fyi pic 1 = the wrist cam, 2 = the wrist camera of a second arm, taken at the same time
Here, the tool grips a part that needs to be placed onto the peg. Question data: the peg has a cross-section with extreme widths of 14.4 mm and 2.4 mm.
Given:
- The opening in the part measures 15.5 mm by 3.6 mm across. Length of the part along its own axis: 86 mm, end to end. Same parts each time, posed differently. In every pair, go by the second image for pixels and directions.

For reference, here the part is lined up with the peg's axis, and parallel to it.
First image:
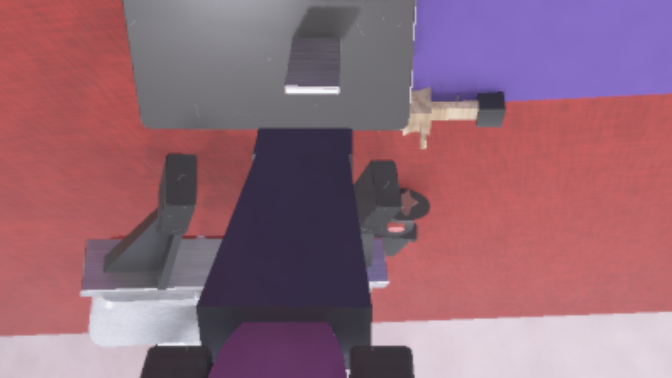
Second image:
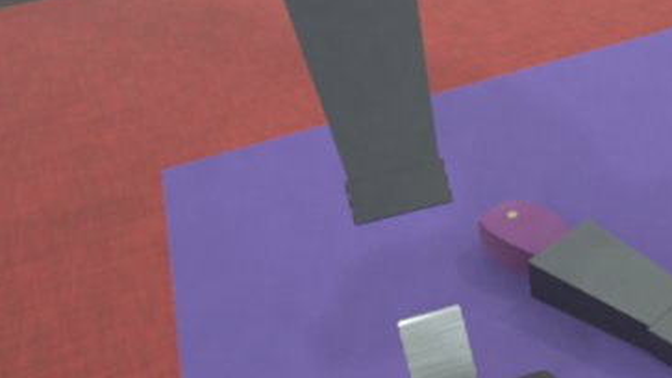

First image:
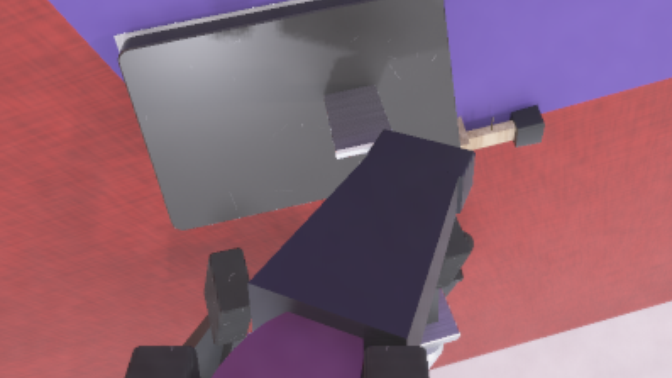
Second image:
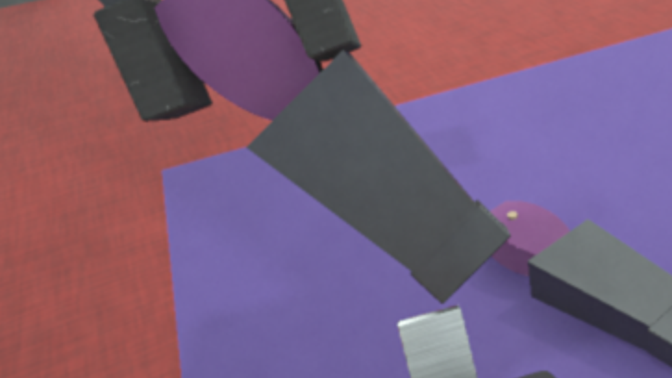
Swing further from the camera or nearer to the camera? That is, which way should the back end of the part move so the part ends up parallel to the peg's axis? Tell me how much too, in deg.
further, 3°
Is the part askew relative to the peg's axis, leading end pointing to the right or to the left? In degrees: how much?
right, 32°
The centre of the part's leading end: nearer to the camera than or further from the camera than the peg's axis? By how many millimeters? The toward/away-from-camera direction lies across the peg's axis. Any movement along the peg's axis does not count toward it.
further, 1.0 mm

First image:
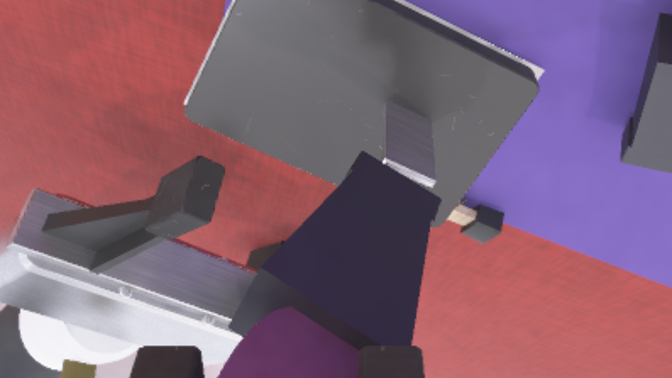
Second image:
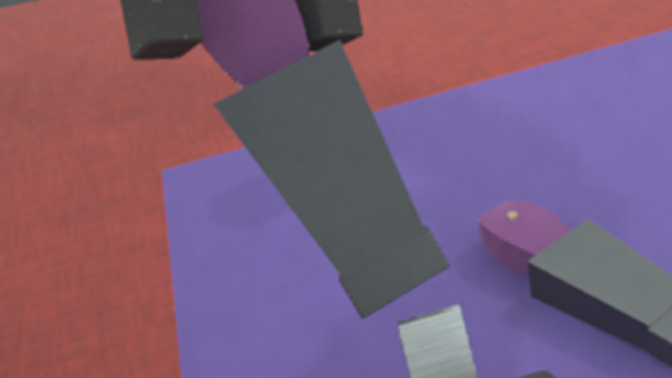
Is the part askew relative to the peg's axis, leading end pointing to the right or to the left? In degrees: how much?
right, 16°
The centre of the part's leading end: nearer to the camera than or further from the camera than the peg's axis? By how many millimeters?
nearer, 1.3 mm

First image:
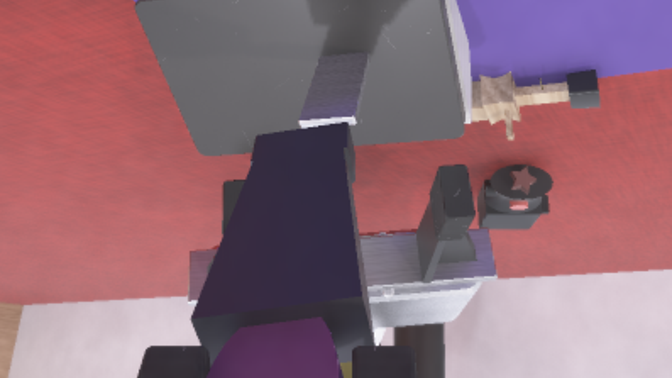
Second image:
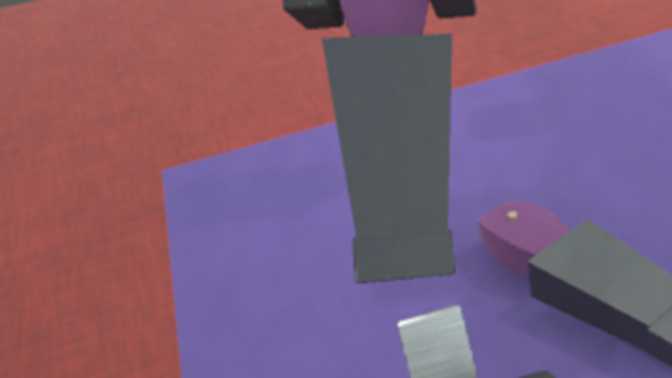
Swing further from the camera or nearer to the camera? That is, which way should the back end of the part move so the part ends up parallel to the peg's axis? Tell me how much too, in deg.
nearer, 4°
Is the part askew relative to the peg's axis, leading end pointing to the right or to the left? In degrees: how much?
left, 9°
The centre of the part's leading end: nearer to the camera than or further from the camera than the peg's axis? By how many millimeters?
further, 1.4 mm

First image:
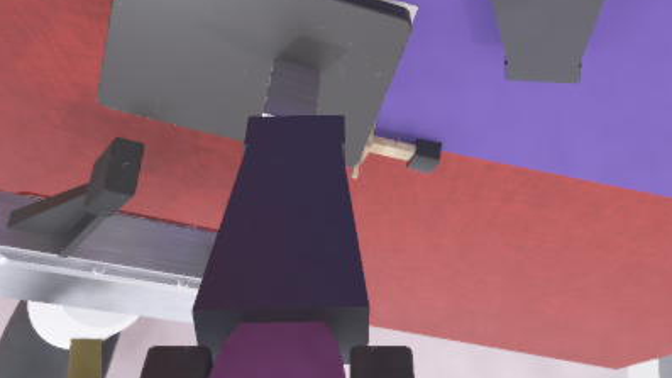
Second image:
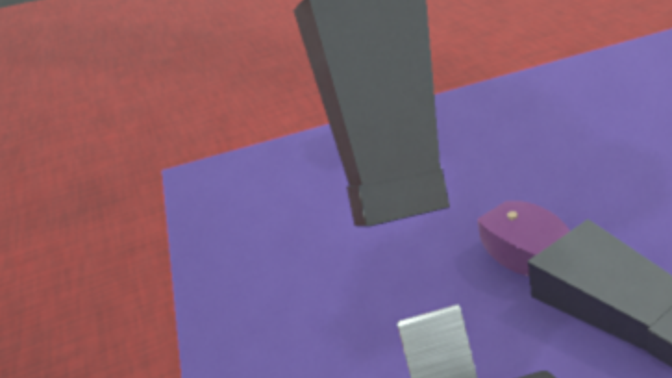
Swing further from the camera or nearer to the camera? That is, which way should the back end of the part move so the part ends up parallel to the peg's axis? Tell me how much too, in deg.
further, 1°
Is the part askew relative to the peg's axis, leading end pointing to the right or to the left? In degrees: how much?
left, 3°
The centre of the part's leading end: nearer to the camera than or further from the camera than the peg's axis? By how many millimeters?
further, 14.7 mm

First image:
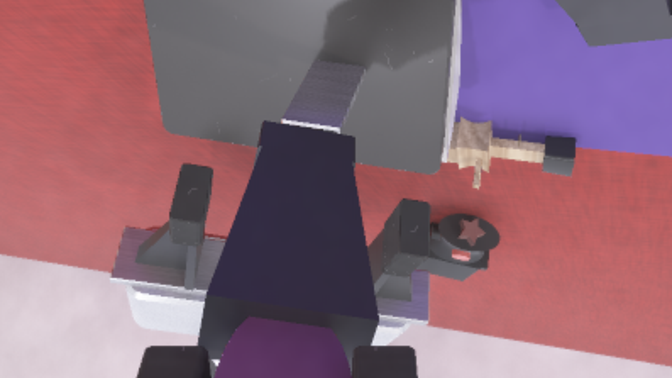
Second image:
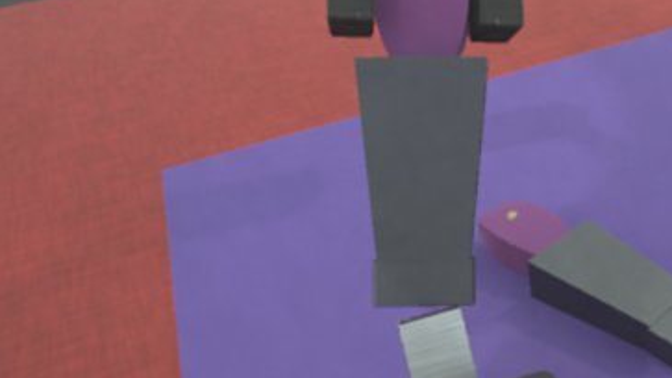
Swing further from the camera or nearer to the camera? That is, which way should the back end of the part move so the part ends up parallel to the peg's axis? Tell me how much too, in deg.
nearer, 3°
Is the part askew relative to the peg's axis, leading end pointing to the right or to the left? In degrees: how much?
left, 13°
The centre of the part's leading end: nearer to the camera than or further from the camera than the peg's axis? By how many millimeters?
nearer, 2.4 mm
